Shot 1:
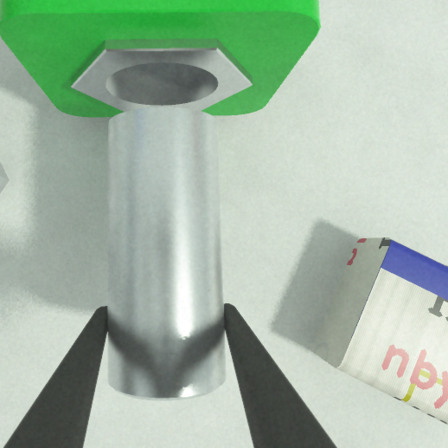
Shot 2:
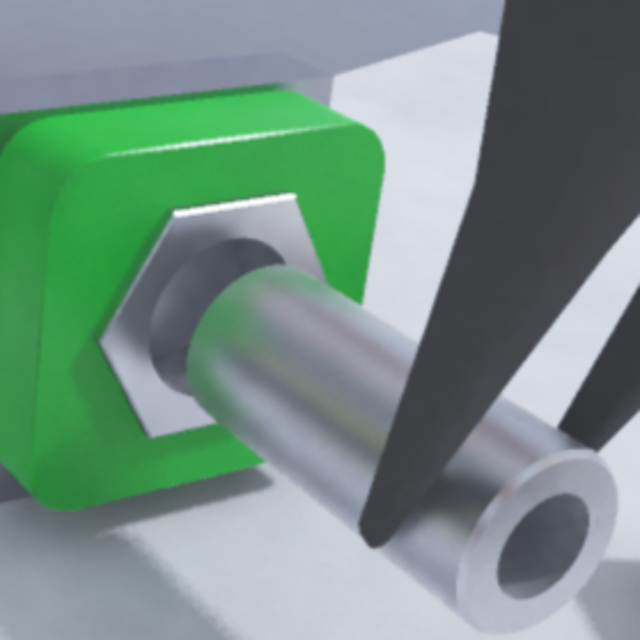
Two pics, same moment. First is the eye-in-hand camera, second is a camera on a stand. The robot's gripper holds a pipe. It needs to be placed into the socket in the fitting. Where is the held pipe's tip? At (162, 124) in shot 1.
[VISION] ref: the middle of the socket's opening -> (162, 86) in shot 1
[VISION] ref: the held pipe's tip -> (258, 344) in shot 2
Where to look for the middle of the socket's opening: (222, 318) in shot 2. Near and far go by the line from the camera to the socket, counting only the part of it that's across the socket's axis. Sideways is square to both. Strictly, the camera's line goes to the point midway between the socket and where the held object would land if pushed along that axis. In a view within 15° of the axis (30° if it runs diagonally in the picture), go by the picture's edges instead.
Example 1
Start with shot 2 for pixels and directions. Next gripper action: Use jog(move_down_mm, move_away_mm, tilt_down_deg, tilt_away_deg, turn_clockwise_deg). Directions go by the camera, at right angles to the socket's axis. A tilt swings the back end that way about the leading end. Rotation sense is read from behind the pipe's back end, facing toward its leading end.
jog(0.0, 0.0, 0, 0, 0)
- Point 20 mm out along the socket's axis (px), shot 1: (163, 158)
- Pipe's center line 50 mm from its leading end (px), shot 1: (165, 315)
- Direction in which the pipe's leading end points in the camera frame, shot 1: [-0.02, -0.99, 0.13]
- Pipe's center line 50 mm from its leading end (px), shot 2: (464, 490)
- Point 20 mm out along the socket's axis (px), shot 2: (292, 368)
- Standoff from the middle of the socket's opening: 11 mm
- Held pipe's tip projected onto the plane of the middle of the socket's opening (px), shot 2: (222, 318)
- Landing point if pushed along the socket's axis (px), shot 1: (162, 86)
